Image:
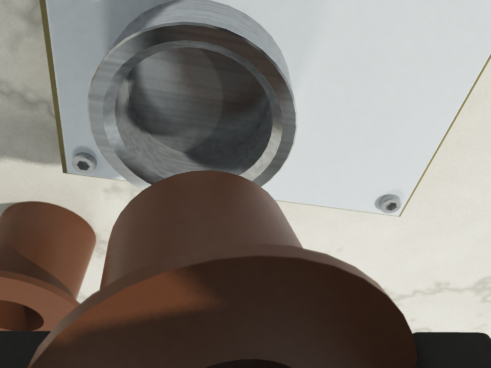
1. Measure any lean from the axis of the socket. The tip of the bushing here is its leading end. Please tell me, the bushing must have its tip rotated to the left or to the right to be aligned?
To the right.

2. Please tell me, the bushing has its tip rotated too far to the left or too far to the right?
Too far to the left.

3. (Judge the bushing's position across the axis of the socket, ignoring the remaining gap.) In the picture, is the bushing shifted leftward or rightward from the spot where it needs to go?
It's shifted rightward.

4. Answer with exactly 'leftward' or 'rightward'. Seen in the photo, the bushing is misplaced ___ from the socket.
rightward

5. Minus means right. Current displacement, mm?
-5.0 mm

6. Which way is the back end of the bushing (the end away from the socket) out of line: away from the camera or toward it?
Toward it

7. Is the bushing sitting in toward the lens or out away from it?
out
